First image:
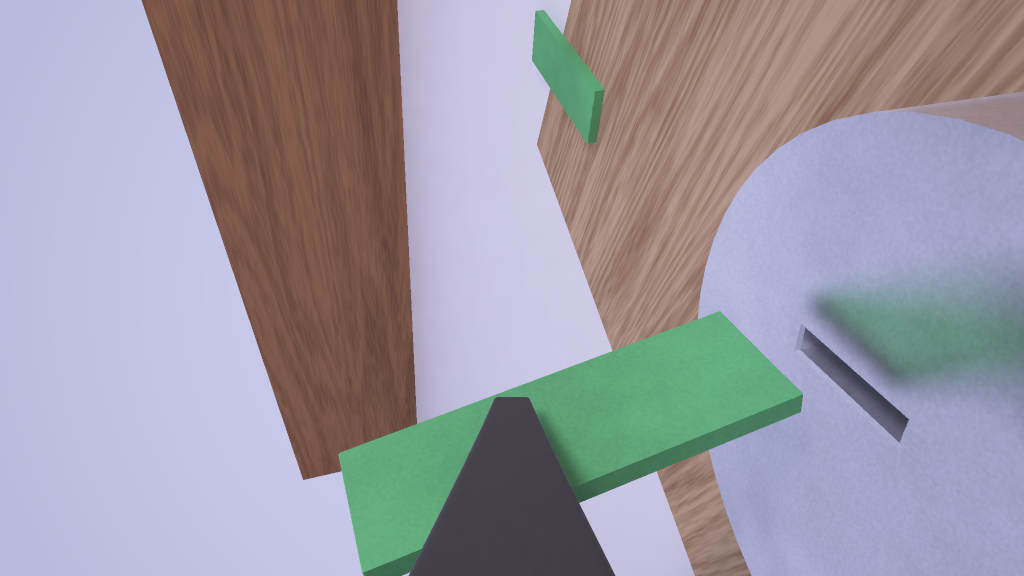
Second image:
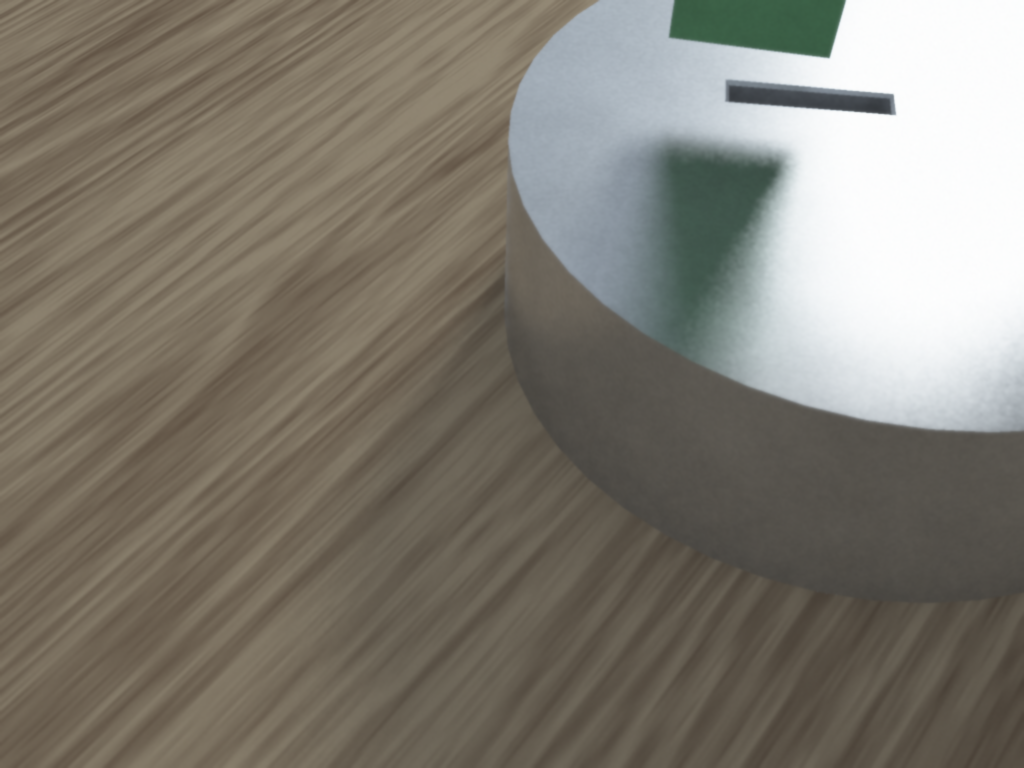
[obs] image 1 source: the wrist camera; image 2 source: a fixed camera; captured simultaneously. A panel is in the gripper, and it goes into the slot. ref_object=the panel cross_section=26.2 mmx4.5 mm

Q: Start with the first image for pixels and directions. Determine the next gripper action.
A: Swing the panel's back end 8 deg toward the top of the picture and 5 deg nearer to the camera, pivoting on its leading end. Move the panel 7.8 mm toward the bottom of the picture and 8.5 mm nearer to the camera. Then slide it straight in.
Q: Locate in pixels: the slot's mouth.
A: (846, 381)
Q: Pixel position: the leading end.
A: (758, 358)
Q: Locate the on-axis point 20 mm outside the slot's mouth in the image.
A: (748, 405)
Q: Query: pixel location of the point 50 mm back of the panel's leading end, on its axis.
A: (514, 453)
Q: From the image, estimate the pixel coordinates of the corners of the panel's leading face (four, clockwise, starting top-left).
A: (720, 310), (803, 394), (801, 411), (720, 327)
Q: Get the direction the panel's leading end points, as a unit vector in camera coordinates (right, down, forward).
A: [0.93, -0.32, 0.18]
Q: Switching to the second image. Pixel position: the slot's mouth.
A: (810, 97)
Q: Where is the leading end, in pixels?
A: (749, 39)
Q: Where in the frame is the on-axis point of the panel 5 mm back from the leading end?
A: (755, 15)
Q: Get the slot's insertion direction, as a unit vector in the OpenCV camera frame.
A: [-0.02, 0.70, 0.72]
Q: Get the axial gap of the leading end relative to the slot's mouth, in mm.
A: 10.4 mm
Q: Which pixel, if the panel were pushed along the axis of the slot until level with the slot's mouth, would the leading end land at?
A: (741, 93)
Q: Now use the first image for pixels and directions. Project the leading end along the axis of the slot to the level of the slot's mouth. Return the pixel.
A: (805, 347)
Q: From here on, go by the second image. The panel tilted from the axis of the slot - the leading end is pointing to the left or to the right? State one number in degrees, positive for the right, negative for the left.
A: -3
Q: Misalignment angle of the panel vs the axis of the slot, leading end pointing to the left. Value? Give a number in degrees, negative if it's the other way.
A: 3
